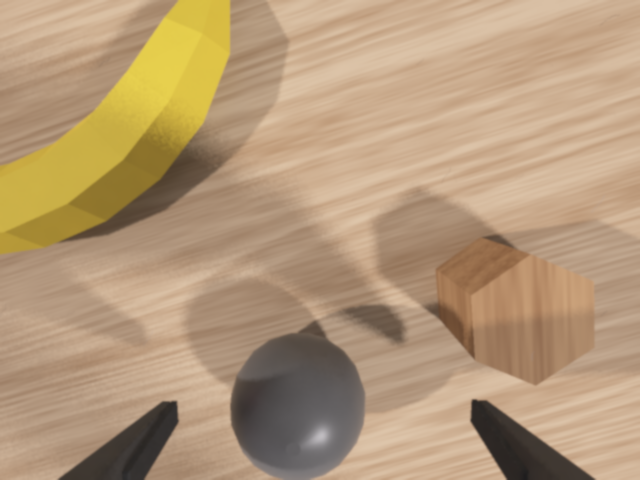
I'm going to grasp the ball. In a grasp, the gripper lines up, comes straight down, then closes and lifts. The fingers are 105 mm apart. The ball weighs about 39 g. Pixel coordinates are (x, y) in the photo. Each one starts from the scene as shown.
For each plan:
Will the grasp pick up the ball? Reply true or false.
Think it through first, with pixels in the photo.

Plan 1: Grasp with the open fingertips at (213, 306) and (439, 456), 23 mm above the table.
Way in: clear.
The fingers overlap it by 26 mm from their tips.
Width at the pads: 45 mm
Once gripped, the pads press on it about 20° from head-on.
Weight: about 39 g
Center of mass: (298, 401), 12 mm horizontally from the middle of where it's gripped
The pads can hold that.
Answer: true

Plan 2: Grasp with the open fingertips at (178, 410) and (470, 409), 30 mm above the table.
Way in: clear.
The fingers overlap it by 20 mm from their tips.
Width at the pads: 47 mm
Once gripped, the pads press on it about 10° from head-on.
Weight: about 39 g
Center of mass: (298, 401), 0 mm horizontally from the middle of where it's gripped
The pads can hold that.
Answer: true
